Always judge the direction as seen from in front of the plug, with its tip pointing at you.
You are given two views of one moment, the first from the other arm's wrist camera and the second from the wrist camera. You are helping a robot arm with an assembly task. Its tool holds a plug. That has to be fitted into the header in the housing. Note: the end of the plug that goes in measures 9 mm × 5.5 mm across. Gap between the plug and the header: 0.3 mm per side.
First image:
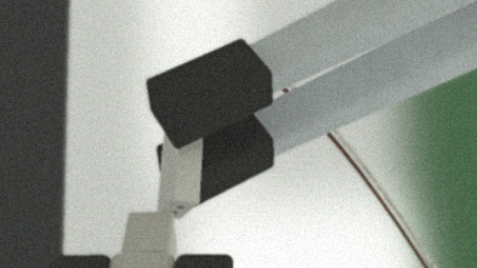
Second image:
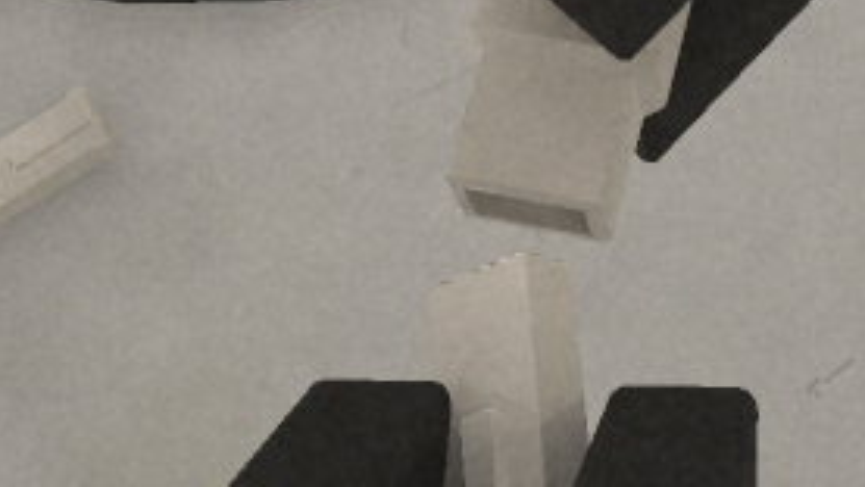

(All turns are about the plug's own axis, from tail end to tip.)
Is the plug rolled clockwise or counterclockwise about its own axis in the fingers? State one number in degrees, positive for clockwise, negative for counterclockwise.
31
